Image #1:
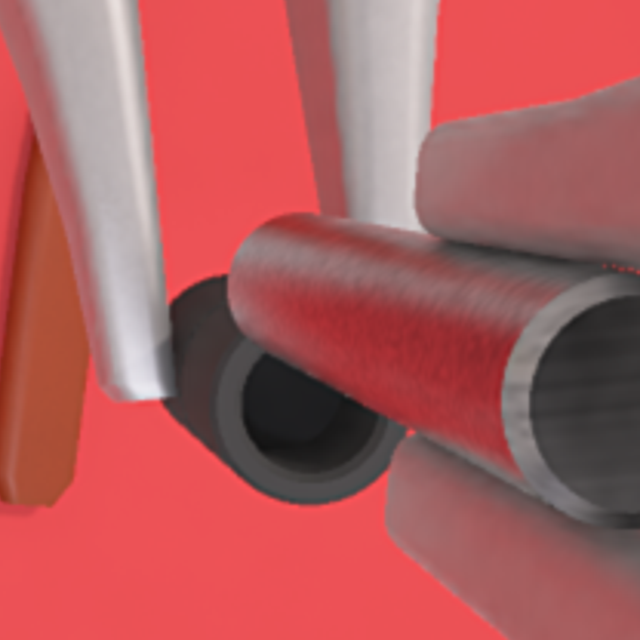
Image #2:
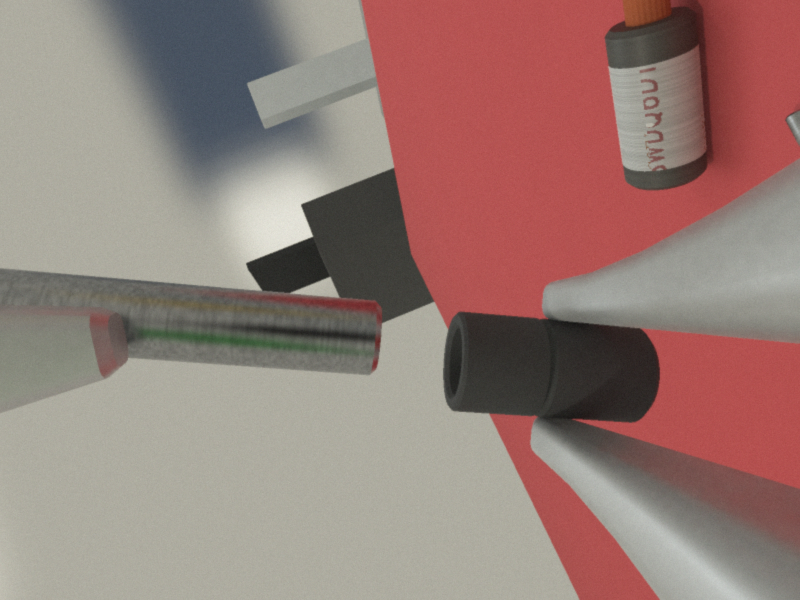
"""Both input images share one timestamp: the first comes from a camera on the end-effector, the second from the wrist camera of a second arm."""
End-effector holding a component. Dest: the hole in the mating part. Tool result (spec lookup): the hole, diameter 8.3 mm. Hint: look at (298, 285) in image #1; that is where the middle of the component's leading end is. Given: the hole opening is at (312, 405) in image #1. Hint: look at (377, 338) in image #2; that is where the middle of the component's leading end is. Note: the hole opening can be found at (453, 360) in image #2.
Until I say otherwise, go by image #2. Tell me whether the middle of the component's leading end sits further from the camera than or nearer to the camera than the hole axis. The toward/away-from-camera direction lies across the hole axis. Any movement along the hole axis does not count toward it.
nearer

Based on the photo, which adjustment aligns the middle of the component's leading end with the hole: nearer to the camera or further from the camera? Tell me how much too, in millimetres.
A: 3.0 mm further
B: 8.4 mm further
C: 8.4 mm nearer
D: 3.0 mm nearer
B
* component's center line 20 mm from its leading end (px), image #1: (409, 324)
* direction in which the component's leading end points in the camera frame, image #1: [-0.02, -0.04, 1.00]
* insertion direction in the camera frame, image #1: [-0.02, -0.04, 1.00]
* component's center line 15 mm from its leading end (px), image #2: (234, 326)
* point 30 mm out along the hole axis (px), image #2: (200, 341)
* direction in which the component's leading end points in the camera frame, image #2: [0.99, 0.09, 0.12]
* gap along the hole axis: 10.2 mm
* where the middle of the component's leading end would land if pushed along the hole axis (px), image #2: (471, 345)
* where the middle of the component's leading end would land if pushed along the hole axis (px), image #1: (257, 271)

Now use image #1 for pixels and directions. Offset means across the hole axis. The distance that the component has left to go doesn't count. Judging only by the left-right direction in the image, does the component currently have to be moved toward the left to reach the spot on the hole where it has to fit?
No
